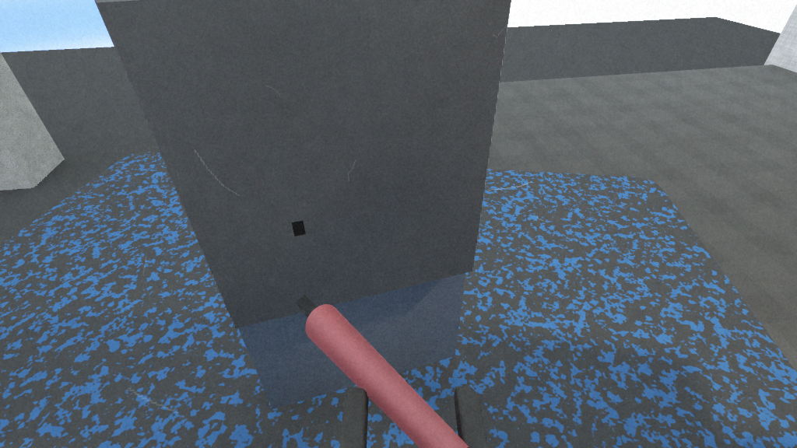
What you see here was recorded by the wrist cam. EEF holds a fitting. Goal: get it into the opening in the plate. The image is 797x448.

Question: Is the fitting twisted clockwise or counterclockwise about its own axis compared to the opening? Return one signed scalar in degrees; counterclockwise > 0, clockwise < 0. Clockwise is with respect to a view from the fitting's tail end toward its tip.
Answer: 12
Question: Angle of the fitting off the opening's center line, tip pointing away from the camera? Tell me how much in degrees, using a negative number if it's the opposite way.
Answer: 0
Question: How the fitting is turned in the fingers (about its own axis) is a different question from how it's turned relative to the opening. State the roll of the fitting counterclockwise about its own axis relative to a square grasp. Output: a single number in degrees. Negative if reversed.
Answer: 11
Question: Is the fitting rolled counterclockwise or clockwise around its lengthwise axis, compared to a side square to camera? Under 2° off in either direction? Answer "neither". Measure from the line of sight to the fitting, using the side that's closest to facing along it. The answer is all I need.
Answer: clockwise
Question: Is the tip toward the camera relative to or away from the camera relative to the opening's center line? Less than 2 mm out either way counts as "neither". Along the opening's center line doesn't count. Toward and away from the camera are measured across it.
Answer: neither
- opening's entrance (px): (298, 228)
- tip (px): (303, 303)
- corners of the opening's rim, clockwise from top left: (291, 222), (302, 220), (305, 234), (294, 236)
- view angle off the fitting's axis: 53°
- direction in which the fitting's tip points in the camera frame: [-0.69, -0.46, 0.56]
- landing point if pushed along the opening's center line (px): (291, 230)
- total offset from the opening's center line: 2.1 mm
